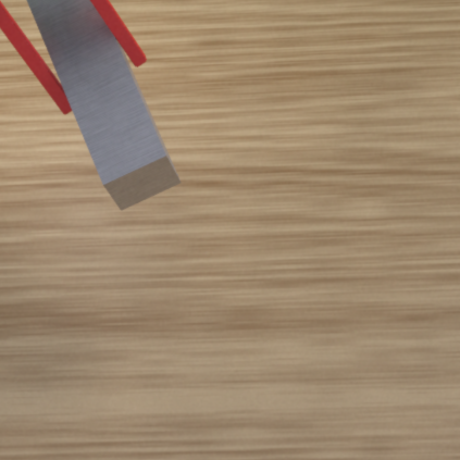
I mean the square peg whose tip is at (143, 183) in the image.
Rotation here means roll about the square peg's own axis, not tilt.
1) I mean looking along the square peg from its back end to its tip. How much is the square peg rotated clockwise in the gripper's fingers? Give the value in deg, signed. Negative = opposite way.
-7

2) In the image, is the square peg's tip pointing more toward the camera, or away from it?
Toward

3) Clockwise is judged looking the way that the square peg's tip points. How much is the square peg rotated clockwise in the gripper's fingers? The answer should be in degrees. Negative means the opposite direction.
-7

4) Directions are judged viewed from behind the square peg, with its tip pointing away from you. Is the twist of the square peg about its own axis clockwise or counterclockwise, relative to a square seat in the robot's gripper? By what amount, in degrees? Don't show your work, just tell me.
Counterclockwise, 7°

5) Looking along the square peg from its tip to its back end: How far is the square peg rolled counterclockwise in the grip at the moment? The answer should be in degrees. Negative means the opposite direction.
-7
